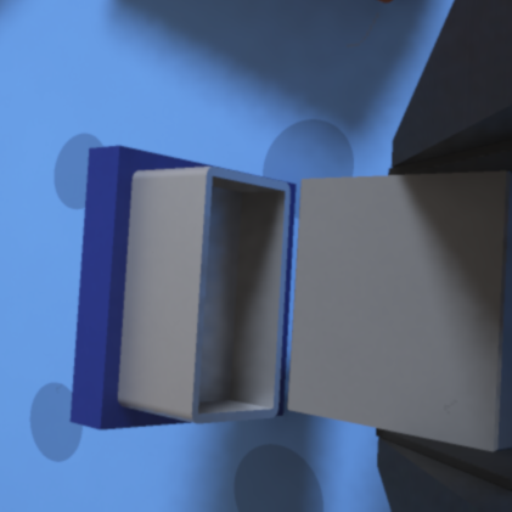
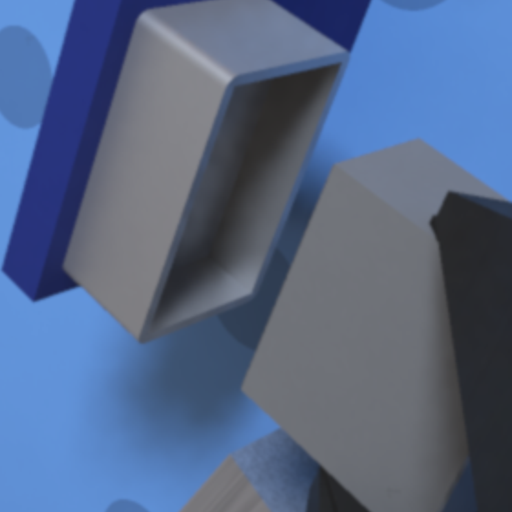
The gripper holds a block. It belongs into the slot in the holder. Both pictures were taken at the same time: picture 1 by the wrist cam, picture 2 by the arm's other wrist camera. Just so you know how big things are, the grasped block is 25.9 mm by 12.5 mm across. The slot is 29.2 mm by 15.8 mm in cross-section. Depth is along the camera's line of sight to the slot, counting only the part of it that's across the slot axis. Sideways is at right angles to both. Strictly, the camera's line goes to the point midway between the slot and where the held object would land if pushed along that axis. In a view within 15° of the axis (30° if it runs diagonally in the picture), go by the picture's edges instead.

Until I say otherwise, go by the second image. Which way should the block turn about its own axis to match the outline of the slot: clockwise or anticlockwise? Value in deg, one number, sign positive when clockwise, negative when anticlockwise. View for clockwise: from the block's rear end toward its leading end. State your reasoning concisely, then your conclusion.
Across its leading end, its midline runs from [282, 368] to [376, 148]
Matched to the slot, that would run from [282, 368] to [376, 148]
So it's rolled about 0°
Final answer: 0
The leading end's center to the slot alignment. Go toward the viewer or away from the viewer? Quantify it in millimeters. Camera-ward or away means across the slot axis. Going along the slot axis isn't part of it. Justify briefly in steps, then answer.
The second image: leading end at [326, 264], slot at [243, 199]
The first image: leading end at [323, 295], slot at [244, 296]
Let g be the gap along the axis, d the offset away from the second image's camera, and s the offset downward in the second image
s ≈ -0.2 mm
In the second image it looks 9.6 mm out along the axis: 0.89 g + 0.46 d = 9.6
In the first image it looks -0.9 mm across the axis (down is positive): 0.57 d + 0.82 s = -0.9
Solving: g = 11.5 mm, d = -1.3 mm
Final answer: 1.3 mm away
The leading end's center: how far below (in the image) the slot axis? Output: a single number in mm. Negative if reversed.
-0.2
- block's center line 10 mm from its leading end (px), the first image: [409, 302]
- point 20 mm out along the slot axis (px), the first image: [398, 309]
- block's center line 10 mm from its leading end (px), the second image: [409, 331]
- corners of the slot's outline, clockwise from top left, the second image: [234, 86], [342, 61], [251, 293], [147, 334]
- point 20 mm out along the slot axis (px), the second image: [398, 325]
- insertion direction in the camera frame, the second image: [-0.64, -0.51, 0.57]
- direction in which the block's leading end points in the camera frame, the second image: [-0.64, -0.52, 0.57]
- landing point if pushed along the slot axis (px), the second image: [240, 194]
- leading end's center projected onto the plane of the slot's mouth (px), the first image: [240, 289]
